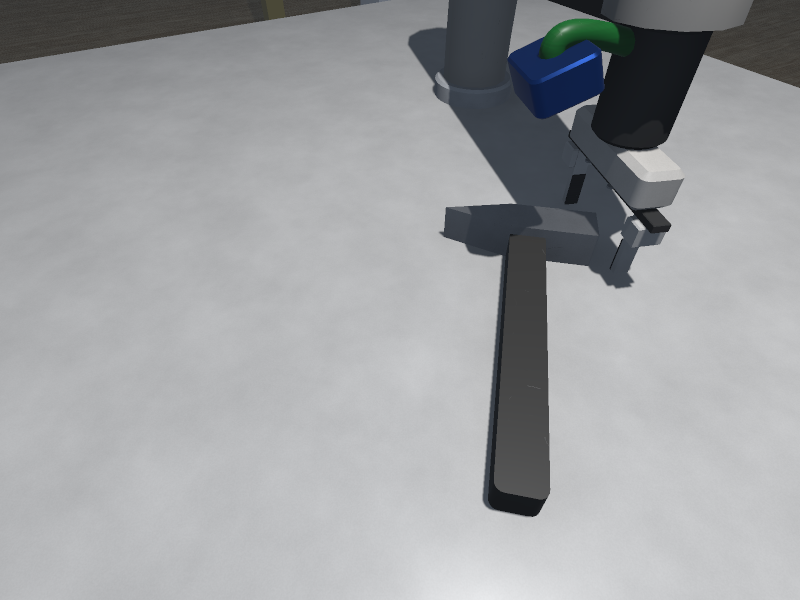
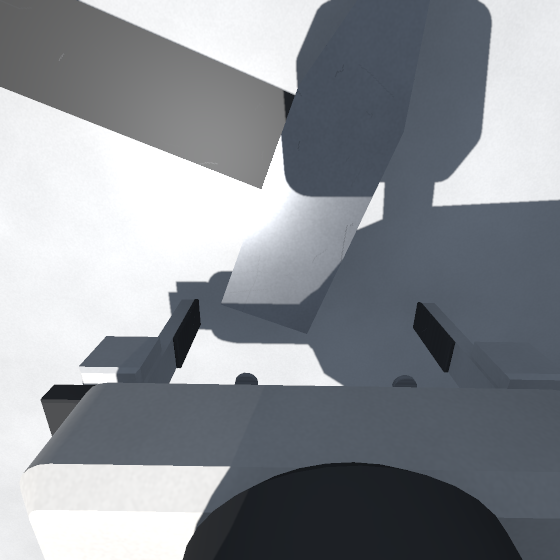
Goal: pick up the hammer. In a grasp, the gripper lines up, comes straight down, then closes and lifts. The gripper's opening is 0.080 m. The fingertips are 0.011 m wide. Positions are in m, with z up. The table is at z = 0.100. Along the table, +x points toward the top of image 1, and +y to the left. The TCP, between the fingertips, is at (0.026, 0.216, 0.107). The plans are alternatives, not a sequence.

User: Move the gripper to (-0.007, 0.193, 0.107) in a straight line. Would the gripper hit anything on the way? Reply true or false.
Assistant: false

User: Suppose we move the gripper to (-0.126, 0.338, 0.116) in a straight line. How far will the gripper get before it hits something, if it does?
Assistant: About 0.043 m

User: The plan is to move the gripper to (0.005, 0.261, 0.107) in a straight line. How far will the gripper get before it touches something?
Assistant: All the way

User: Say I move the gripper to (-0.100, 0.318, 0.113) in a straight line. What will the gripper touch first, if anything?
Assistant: The hammer

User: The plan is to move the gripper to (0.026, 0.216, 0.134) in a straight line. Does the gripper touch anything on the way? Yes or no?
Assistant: No
